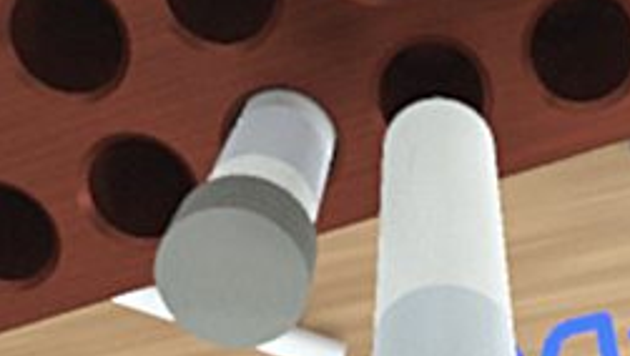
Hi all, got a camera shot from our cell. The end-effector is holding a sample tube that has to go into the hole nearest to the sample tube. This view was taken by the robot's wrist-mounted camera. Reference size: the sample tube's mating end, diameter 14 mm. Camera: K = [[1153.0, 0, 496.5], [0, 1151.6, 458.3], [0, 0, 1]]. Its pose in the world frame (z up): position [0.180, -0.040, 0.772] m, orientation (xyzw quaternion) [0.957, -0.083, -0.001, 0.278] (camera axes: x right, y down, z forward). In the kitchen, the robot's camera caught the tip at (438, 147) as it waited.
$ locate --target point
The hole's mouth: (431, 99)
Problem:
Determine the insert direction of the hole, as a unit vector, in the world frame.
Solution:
[0.00, 0.00, -1.00]
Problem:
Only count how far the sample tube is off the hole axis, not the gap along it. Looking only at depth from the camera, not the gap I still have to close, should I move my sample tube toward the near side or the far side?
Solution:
Toward the near side.
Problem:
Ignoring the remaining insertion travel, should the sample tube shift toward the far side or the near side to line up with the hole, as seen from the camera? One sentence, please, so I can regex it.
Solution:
It should shift toward the near side.
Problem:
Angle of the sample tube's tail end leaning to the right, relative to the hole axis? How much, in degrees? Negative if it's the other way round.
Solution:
+1
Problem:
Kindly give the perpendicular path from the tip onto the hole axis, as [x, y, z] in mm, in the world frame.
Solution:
[-0.9, 1.0, 0.0]
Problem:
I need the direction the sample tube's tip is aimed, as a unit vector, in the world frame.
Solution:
[0.02, 0.16, -0.99]
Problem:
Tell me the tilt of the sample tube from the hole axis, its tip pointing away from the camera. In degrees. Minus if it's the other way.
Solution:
-9
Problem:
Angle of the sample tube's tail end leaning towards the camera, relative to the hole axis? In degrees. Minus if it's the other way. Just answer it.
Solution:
-9
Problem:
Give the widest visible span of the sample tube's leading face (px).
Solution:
97
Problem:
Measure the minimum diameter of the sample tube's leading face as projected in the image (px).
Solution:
90
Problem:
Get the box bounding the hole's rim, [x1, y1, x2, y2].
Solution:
[377, 43, 484, 152]
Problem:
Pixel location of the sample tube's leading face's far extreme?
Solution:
(438, 191)
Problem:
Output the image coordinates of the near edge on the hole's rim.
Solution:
(431, 43)
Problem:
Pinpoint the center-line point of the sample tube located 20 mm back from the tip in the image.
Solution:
(440, 226)
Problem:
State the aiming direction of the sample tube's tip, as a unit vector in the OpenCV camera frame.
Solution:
[-0.05, -0.66, 0.75]
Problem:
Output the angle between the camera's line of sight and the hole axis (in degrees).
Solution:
15
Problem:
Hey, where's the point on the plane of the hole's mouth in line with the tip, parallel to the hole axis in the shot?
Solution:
(438, 105)
